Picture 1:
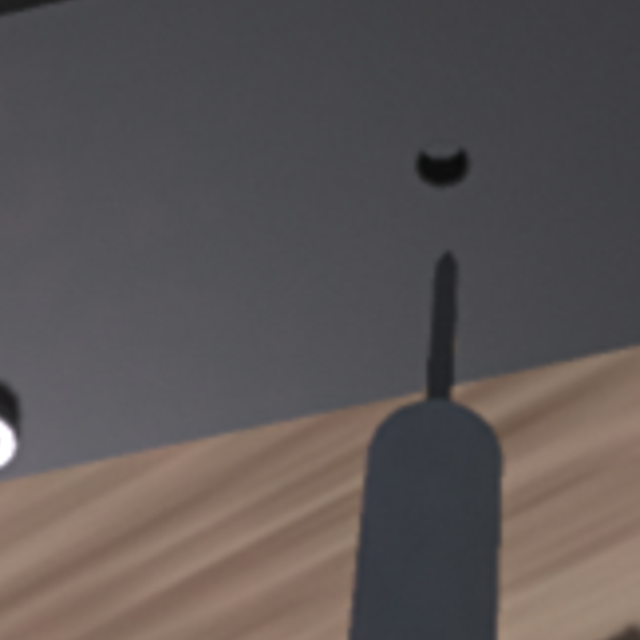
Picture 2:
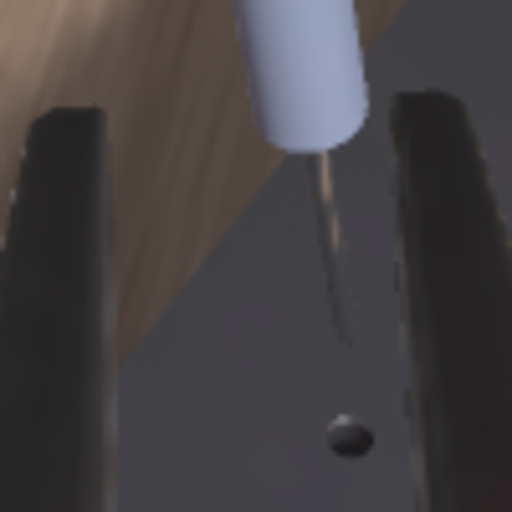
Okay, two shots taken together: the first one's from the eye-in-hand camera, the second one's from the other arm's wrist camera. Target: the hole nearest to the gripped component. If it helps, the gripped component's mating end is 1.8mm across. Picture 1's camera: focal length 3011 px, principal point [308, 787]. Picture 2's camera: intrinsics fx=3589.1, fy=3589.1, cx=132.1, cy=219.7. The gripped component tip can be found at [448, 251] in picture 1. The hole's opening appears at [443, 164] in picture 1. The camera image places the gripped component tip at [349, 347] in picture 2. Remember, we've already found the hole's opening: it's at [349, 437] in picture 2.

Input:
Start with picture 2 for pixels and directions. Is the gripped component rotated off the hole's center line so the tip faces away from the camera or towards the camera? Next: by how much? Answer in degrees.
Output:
Towards, 2°
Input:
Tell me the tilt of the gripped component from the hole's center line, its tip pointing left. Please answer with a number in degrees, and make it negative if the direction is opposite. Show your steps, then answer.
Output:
Tip at [349, 347]
30 mm back along its center line: [309, 104]
If it were straight, that would be at [374, 120]
The difference has a component of 66.5 px left
At about 13.43 px/mm, that's 66.5 / 13.43 = 5.0 mm
Its tail end leans asin(5.0 / 30) = 10° that way, so its tip points right
Final answer: -10
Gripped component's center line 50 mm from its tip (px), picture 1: [423, 638]
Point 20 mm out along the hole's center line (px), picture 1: [454, 325]
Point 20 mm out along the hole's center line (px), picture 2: [365, 300]
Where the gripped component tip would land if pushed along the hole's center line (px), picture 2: [340, 431]
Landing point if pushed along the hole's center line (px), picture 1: [441, 153]
